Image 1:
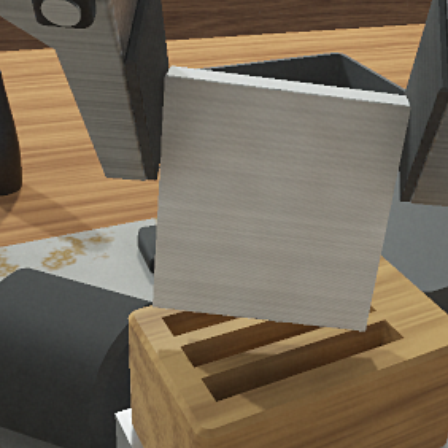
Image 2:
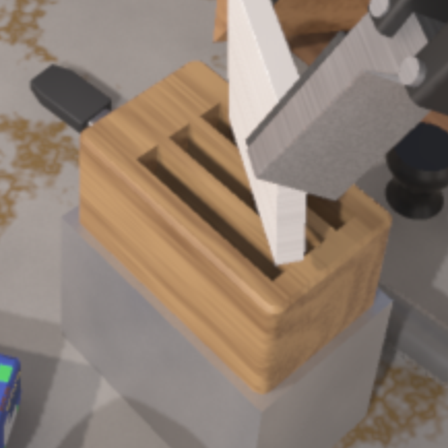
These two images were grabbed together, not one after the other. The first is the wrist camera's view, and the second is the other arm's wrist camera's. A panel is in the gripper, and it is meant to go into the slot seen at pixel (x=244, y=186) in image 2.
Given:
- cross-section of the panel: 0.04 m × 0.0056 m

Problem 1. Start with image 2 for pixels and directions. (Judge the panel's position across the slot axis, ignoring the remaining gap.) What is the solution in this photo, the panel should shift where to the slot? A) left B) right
A
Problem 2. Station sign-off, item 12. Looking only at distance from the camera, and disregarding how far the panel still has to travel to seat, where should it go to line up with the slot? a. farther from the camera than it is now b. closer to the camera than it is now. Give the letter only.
a
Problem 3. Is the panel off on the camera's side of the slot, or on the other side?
the camera's side
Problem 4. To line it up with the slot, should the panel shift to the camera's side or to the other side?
the other side
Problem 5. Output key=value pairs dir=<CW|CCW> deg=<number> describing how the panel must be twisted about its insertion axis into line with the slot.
dir=CCW deg=31.4
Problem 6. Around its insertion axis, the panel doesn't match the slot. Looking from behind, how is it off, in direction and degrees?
Clockwise by 31.4°
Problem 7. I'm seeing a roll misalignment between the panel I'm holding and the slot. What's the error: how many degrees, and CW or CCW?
31.4° CW
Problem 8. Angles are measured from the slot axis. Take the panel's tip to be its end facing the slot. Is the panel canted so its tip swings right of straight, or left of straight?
Right
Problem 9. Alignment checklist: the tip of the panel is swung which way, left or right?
right
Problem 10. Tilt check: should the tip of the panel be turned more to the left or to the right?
left
